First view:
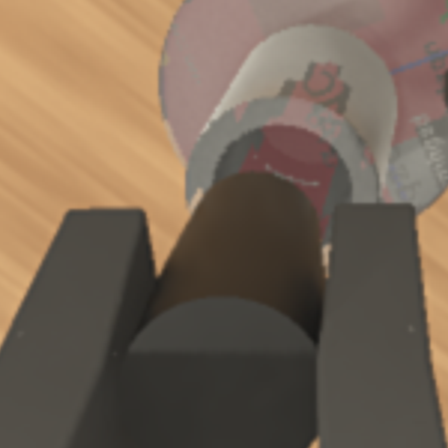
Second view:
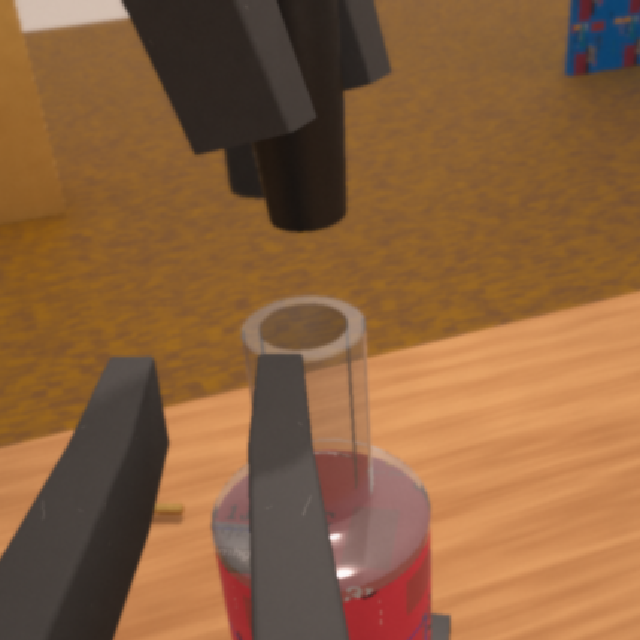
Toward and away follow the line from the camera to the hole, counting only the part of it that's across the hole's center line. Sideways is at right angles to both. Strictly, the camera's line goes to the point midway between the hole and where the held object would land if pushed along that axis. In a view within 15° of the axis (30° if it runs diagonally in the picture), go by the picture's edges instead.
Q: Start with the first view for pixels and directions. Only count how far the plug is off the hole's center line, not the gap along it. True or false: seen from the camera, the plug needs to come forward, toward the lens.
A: False
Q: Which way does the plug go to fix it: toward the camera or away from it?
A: Away from the camera, 3 mm.
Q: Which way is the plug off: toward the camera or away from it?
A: Toward the camera, 3 mm.
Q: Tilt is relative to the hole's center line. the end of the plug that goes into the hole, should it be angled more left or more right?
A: right
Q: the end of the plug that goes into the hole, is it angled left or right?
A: left
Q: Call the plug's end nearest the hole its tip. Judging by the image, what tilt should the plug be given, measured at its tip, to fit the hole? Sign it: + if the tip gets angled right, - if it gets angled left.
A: 4°
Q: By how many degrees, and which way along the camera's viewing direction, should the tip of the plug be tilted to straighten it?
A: 2° toward the camera
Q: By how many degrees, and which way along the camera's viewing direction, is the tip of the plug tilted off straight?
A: 2° away from the camera
